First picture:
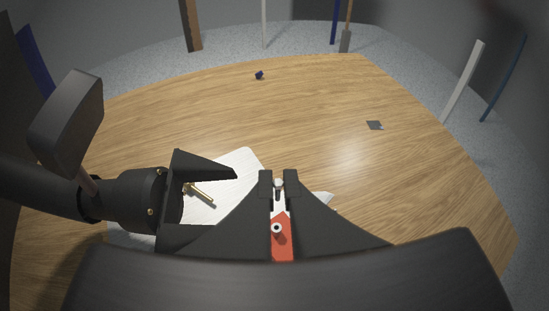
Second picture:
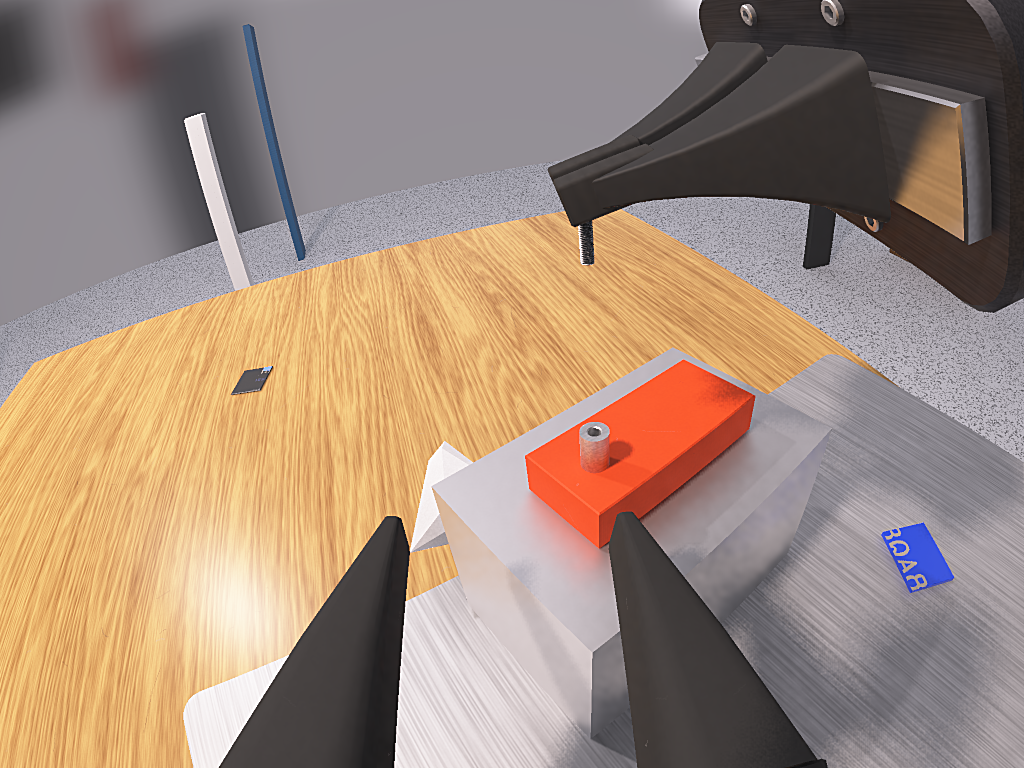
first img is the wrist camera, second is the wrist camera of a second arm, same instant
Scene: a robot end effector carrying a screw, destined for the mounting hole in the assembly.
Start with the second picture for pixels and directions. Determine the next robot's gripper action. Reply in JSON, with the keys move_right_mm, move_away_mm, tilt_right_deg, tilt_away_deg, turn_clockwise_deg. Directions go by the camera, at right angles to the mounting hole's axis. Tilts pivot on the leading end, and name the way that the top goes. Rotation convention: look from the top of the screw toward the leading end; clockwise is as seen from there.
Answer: {"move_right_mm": 0.1, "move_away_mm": 0.0, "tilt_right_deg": 0, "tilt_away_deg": 0, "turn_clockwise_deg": 0}
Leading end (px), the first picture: (277, 199)
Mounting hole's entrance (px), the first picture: (276, 227)
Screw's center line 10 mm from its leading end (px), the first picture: (277, 189)
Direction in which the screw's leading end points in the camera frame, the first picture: [0.00, 0.64, 0.77]
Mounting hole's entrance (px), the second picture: (594, 431)
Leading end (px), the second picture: (587, 263)
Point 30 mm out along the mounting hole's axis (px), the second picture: (591, 325)
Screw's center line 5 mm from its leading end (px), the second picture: (586, 240)
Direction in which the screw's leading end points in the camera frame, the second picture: [0.11, 0.82, 0.57]
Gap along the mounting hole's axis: 44.6 mm
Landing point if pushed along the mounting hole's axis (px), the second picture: (594, 431)
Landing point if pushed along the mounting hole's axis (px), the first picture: (276, 227)
